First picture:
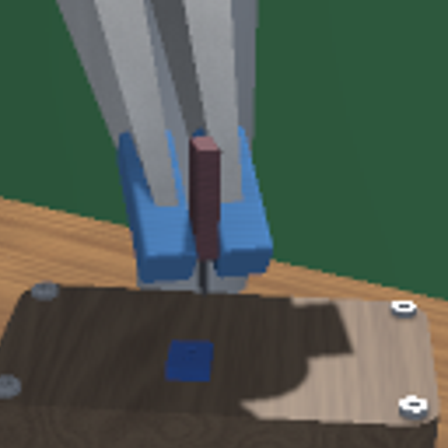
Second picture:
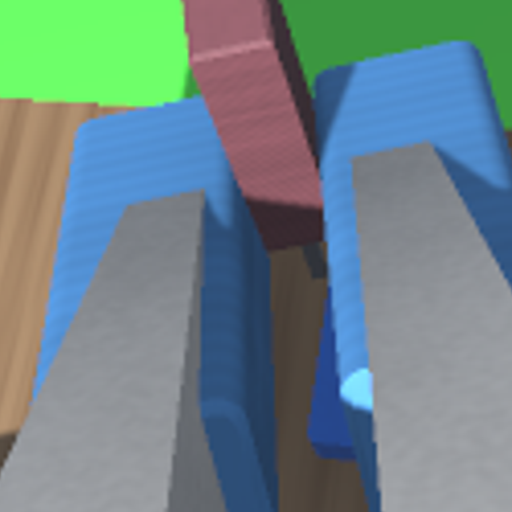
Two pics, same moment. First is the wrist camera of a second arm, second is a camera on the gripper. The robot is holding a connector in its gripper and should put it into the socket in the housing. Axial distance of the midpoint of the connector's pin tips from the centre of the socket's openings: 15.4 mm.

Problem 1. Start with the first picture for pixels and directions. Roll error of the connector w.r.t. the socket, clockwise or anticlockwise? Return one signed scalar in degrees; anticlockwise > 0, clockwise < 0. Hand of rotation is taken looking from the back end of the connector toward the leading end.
17
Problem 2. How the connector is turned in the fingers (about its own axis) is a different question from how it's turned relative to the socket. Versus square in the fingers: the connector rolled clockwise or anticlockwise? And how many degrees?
0 degrees
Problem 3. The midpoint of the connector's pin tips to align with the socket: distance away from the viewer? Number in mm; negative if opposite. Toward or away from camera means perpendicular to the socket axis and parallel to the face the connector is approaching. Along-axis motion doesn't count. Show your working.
The first picture: leading end at (202, 290), socket at (190, 354)
The second picture: leading end at (315, 245), socket at (381, 358)
Let g be the gap along the axis, d the offset away from the first picture's camera, and s the offset to the right in the first picture
s ≈ 2.3 mm
In the first picture it looks 13.0 mm out along the axis: 0.89 g + 0.46 d = 13.0
In the second picture it looks 7.8 mm out along the axis: 0.39 g - 0.86 d + 0.33 s = 7.8
Solving: g = 15.3 mm, d = -1.3 mm
Answer: 1.3
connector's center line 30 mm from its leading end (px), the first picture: (205, 148)
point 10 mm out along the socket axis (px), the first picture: (190, 311)
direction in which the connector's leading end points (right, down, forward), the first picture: [-0.04, 0.88, 0.48]
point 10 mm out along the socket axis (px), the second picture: (361, 298)
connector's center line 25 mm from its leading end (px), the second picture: (242, 45)
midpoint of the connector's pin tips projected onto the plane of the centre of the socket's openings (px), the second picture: (350, 340)
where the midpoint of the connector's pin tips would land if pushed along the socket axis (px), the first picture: (200, 357)
